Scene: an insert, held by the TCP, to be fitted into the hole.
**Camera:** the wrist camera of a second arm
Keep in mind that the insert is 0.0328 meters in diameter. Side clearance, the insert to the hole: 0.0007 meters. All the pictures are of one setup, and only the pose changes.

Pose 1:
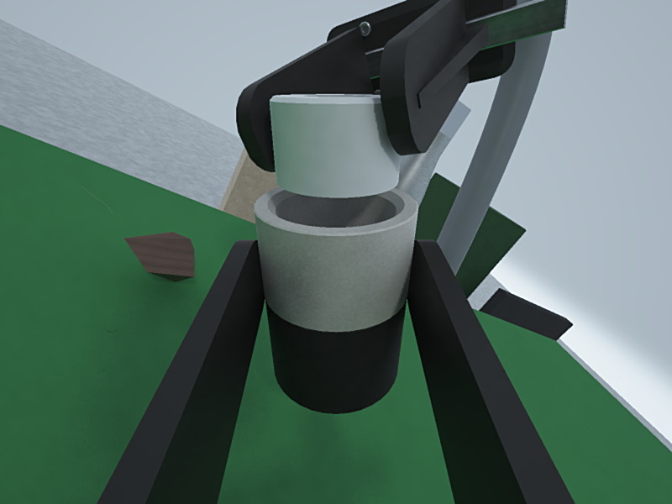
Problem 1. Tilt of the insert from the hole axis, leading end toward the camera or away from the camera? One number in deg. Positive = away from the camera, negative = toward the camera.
0
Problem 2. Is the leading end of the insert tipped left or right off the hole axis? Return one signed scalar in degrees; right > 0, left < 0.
0
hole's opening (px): (335, 200)

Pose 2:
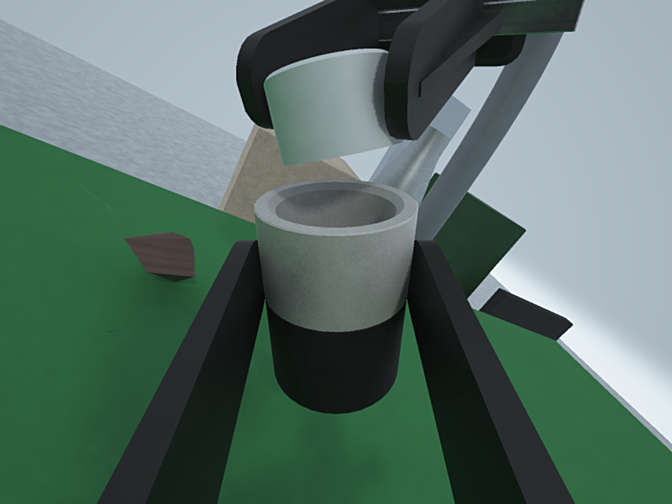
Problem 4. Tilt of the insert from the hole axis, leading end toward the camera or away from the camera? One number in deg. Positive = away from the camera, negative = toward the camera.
-8
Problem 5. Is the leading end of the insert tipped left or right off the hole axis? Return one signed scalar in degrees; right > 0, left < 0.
11
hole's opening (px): (335, 200)

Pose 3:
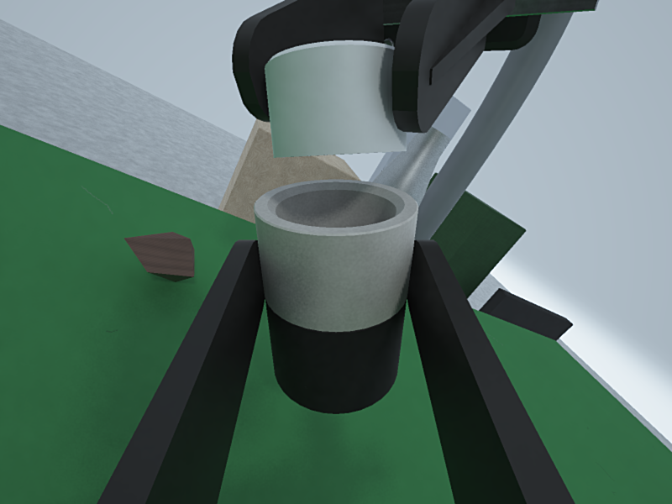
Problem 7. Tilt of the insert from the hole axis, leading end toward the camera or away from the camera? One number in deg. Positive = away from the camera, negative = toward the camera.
-11
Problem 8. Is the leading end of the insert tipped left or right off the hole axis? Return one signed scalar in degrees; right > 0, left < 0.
3
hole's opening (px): (335, 200)

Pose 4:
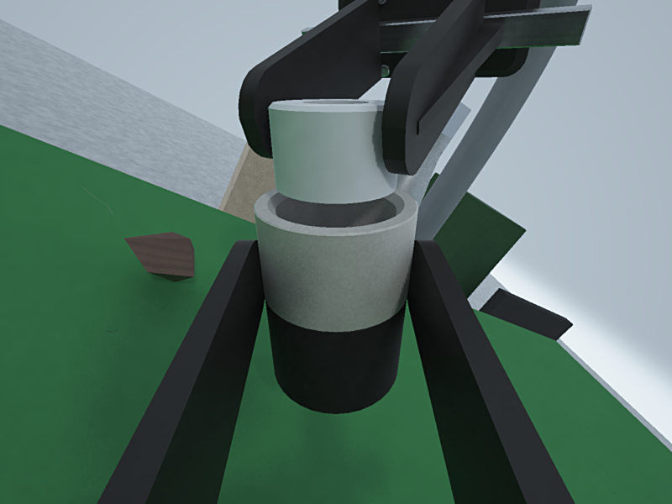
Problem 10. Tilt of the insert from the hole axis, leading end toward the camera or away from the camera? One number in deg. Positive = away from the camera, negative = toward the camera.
0
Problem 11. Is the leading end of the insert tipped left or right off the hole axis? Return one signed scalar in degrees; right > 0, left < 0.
0
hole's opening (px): (335, 200)

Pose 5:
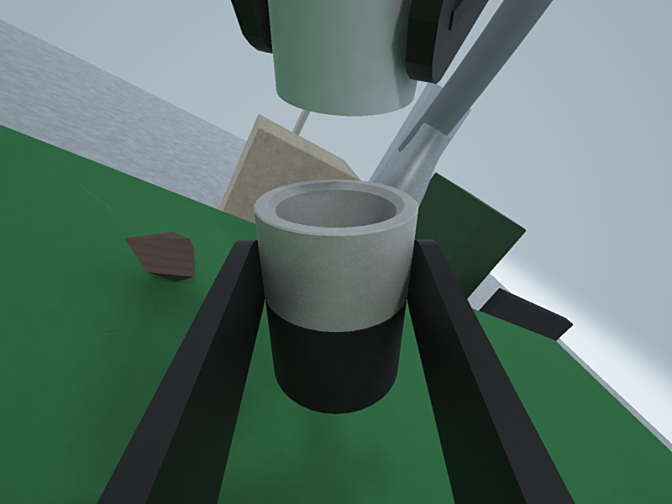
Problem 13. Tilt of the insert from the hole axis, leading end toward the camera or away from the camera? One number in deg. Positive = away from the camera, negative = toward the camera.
16
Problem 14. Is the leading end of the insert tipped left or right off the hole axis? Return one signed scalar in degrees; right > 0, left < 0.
-2
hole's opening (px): (335, 200)

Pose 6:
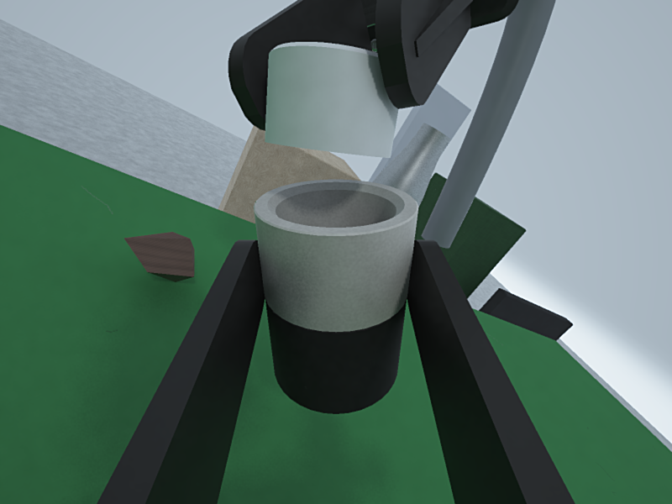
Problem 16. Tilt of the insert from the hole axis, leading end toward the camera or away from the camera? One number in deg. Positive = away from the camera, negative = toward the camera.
-9
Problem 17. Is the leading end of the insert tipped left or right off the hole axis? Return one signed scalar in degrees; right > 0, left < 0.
-7
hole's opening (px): (335, 200)

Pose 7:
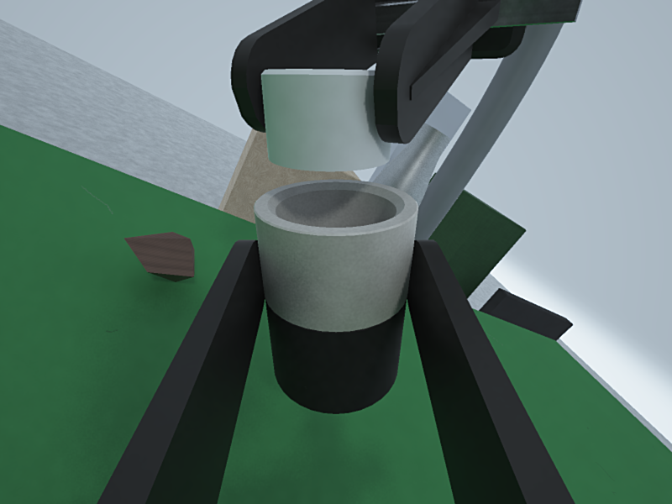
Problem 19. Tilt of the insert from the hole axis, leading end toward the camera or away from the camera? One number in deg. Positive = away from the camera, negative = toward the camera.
0
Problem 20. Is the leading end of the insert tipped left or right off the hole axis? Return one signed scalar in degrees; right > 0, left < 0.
-1
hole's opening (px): (335, 200)

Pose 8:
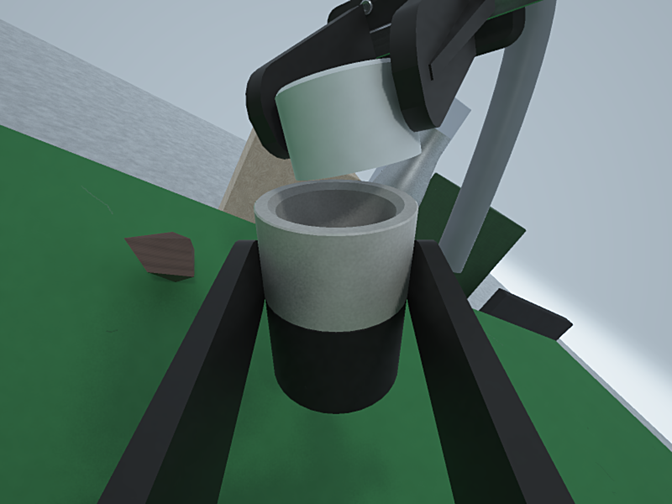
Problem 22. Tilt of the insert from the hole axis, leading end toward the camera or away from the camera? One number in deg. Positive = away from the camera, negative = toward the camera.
-8
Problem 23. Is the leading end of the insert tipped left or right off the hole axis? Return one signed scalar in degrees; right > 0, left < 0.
12
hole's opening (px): (335, 200)
